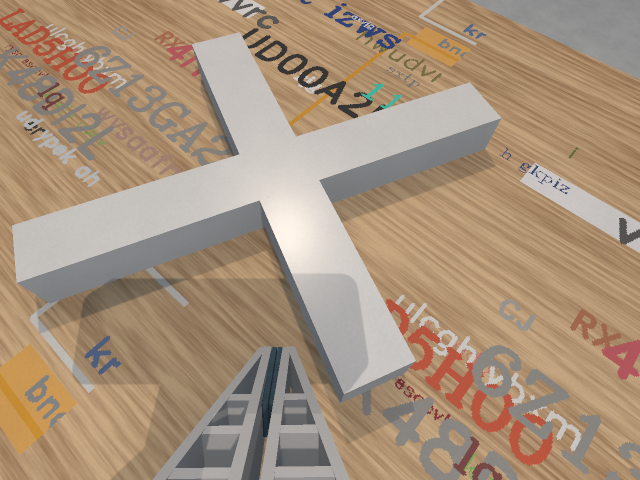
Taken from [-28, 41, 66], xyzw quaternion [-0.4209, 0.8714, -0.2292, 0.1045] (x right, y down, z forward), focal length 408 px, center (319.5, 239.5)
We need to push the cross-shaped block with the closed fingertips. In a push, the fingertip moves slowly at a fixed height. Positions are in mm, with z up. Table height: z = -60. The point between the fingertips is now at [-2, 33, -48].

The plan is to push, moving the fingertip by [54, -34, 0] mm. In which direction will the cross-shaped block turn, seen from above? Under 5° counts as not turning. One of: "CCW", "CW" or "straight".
straight

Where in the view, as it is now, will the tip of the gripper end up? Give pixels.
[265, 176]
